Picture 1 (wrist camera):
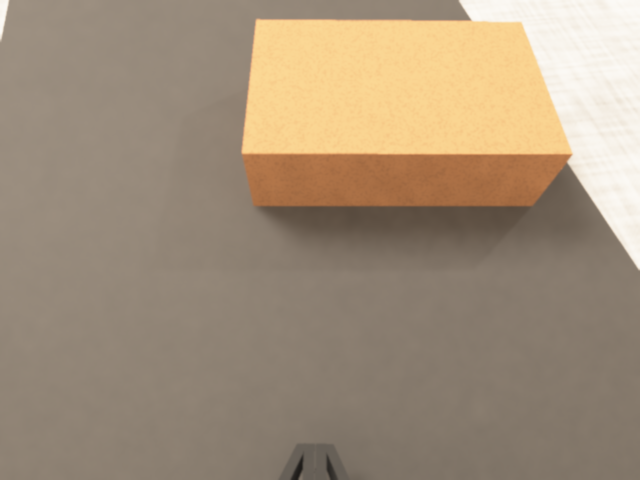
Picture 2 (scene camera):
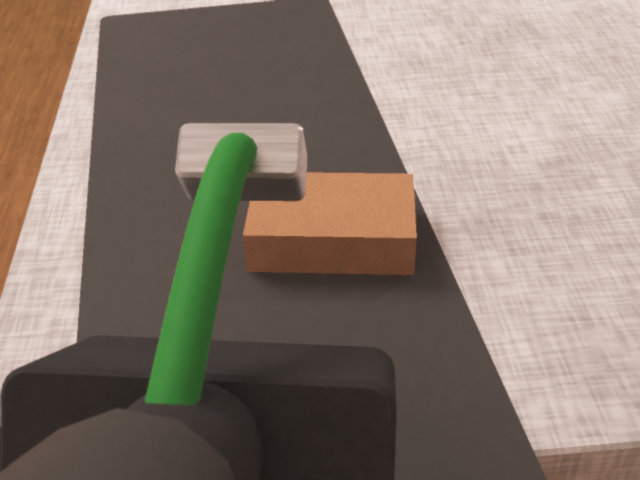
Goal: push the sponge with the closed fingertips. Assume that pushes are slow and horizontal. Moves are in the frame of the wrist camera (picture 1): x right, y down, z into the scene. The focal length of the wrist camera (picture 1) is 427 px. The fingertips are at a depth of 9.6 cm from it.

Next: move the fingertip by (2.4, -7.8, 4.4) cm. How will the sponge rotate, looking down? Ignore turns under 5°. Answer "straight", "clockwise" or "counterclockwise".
straight
